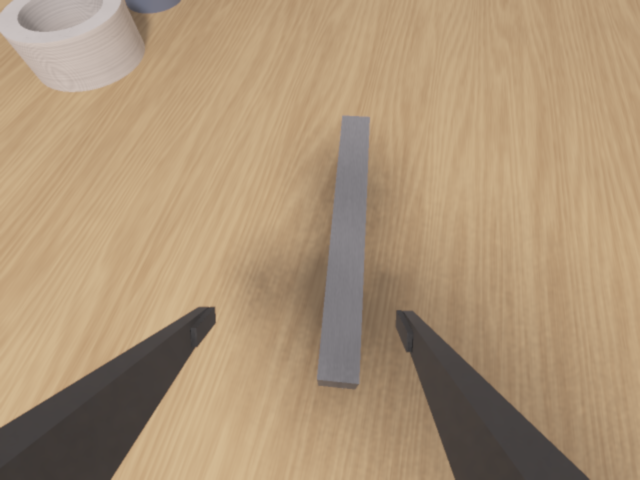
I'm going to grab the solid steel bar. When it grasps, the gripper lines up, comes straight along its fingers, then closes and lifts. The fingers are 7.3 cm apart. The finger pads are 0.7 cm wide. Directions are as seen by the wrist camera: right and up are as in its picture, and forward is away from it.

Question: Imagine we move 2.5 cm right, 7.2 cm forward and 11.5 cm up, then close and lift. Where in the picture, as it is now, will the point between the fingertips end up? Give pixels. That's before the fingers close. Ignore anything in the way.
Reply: (350, 103)

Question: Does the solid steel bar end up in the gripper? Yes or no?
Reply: No

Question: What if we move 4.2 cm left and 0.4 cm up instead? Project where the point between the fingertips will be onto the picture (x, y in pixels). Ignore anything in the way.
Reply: (201, 306)

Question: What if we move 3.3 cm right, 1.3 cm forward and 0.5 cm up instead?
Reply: (381, 299)
